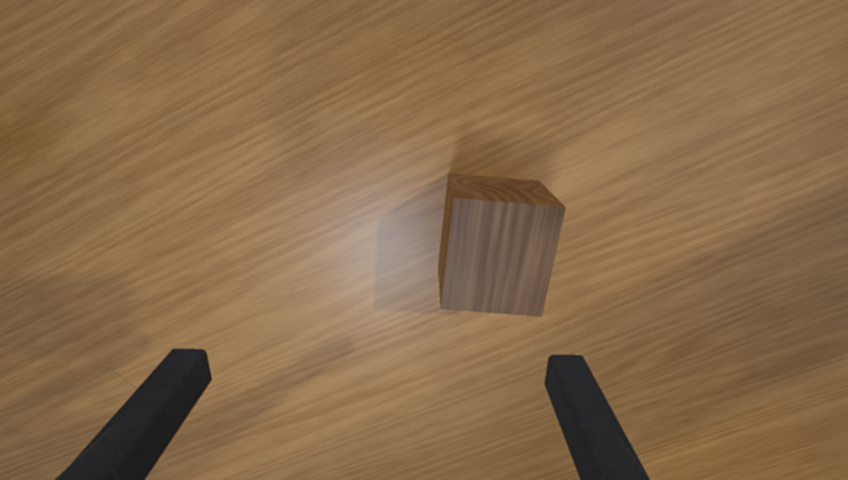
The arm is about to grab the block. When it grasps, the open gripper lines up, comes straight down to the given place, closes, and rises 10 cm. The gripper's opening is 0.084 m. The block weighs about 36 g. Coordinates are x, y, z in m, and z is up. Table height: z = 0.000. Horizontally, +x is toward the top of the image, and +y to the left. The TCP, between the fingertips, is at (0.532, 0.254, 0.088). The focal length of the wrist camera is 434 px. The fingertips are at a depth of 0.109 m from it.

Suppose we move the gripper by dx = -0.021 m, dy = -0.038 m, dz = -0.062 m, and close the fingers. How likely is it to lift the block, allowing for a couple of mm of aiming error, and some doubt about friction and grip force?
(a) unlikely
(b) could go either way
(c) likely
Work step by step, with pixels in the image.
Open fingertips: (385, 308) and (594, 311)
Their height above the table: 0.027 m
Way in: clear.
The fingers overlap it by 0.009 m from their tips.
They meet a corner or a slope.
That's too steep for friction to hold.
Answer: a

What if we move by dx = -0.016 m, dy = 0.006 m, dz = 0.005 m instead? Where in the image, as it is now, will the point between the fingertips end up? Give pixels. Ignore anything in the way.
(354, 429)

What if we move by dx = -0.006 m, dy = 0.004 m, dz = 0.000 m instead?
(364, 387)

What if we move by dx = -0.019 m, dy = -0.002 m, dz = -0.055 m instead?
(398, 313)

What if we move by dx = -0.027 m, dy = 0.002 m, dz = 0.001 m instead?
(372, 451)

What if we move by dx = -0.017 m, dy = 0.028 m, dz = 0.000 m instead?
(273, 419)

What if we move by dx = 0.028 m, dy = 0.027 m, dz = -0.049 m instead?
(307, 203)
